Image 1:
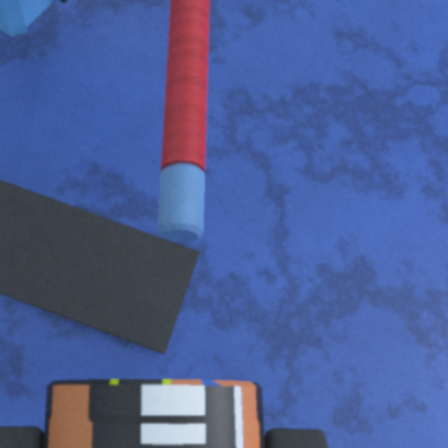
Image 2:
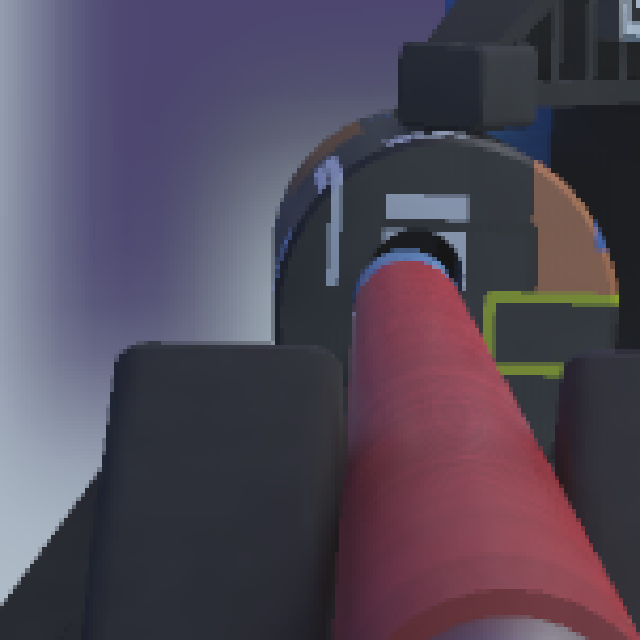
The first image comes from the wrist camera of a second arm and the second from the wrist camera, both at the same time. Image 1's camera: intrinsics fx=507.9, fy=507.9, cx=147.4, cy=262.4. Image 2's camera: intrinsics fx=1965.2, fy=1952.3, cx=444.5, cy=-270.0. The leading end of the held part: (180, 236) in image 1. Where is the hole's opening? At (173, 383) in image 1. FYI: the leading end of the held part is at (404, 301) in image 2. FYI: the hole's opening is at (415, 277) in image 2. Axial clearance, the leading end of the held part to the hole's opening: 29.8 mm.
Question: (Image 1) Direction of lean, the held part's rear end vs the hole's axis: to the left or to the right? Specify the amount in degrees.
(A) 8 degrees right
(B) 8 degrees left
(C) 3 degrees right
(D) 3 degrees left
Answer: C
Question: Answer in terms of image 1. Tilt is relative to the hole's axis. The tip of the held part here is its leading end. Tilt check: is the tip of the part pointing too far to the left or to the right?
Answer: left
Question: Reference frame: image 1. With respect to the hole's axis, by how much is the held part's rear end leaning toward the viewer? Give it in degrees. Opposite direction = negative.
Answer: -3
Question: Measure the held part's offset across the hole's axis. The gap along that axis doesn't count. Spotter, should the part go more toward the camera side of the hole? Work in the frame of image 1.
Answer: Yes
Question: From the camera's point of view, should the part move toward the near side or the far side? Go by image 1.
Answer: Toward the near side.
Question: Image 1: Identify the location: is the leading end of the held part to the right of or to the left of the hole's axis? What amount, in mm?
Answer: right, 1.4 mm
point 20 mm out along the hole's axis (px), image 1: (173, 278)
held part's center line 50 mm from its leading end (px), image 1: (188, 38)
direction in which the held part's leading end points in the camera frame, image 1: [-0.06, 0.95, -0.30]
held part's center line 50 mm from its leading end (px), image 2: (419, 368)
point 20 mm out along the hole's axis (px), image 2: (430, 304)
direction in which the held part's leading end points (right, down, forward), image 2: [-0.04, 0.19, 0.98]
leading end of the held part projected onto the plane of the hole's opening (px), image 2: (386, 261)
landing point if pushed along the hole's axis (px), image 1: (181, 383)
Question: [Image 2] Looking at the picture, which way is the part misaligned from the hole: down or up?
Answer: Up
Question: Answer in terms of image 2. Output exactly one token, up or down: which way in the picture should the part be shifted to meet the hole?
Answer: down
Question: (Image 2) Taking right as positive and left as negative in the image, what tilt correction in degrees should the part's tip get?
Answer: -3°
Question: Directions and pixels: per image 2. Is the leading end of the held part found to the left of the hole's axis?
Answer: yes
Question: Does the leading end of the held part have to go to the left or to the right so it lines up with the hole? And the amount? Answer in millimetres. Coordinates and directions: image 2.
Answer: right, 3.2 mm
